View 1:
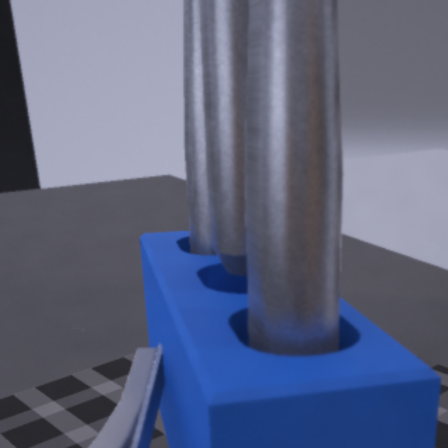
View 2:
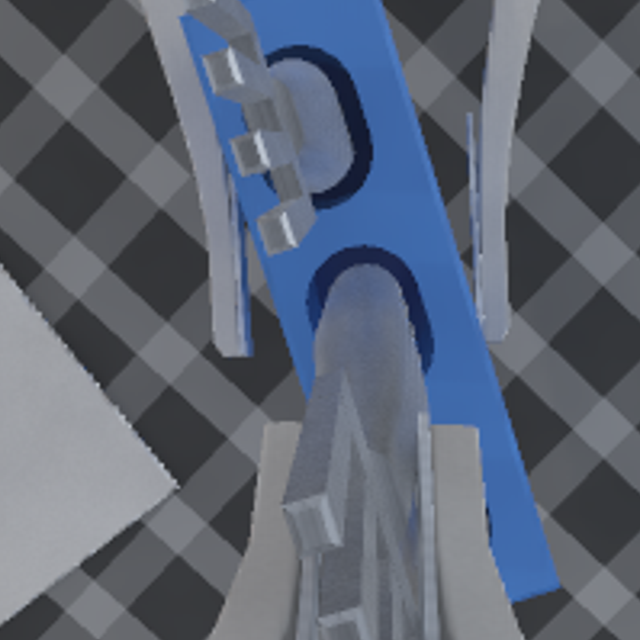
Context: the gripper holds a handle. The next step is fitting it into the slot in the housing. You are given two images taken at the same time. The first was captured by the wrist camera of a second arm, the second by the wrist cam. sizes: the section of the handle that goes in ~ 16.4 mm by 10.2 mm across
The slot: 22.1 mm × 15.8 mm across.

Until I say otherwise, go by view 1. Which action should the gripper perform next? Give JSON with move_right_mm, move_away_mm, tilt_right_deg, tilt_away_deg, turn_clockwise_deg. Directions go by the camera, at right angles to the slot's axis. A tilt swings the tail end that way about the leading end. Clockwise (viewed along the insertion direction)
{"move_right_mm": 0.4, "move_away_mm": 0.6, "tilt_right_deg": 0, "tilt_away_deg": 0, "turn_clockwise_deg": -1}

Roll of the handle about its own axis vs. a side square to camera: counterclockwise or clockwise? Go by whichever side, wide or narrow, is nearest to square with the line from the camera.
counterclockwise

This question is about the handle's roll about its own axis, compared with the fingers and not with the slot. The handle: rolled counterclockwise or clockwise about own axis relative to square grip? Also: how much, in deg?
counterclockwise, 18°
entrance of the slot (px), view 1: (246, 276)
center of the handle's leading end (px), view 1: (243, 268)
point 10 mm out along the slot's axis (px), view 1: (244, 216)
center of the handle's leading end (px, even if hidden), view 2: (372, 321)
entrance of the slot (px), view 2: (370, 324)
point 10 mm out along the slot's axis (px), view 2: (370, 333)
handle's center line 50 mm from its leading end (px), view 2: (371, 374)
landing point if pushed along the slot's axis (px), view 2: (372, 319)
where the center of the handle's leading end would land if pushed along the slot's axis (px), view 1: (244, 277)
